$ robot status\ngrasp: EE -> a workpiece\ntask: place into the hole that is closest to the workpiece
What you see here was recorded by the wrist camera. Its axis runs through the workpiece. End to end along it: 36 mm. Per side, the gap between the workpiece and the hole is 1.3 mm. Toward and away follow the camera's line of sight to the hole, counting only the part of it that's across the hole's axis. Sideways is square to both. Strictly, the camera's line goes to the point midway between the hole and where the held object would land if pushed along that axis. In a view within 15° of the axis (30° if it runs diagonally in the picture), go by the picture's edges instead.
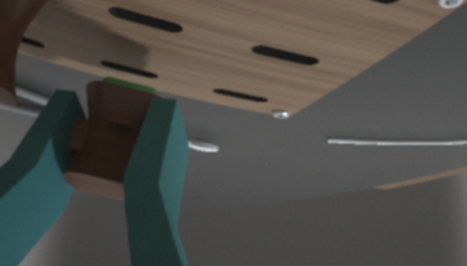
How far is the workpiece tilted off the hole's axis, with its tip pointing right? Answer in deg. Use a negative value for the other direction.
2
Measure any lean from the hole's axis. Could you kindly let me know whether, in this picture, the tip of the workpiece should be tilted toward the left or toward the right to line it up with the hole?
The tip should be tilted toward the left.
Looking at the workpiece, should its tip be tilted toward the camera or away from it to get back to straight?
toward
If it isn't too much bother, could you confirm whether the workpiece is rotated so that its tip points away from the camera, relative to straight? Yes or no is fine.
Yes
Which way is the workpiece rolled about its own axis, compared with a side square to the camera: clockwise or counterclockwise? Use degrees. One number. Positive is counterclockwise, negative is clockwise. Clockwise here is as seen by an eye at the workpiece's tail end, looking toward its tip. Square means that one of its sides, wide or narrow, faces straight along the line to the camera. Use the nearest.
3
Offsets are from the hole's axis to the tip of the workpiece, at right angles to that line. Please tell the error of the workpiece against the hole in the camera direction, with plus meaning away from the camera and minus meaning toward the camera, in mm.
-4.8 mm
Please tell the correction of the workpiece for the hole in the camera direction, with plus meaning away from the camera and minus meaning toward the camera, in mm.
+4.8 mm
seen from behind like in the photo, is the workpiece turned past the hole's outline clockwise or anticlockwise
anticlockwise
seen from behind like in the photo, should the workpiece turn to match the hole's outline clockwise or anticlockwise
clockwise
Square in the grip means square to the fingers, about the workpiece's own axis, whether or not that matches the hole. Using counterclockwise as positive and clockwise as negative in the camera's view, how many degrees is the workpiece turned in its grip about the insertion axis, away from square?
-22°
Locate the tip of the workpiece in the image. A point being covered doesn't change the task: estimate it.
(130, 84)
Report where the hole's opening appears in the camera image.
(129, 69)
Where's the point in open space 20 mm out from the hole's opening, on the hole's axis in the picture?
(118, 126)
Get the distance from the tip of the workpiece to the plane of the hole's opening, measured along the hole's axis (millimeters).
6.5
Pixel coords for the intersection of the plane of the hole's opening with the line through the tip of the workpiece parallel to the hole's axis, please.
(134, 66)
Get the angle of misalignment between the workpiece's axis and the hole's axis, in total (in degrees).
10
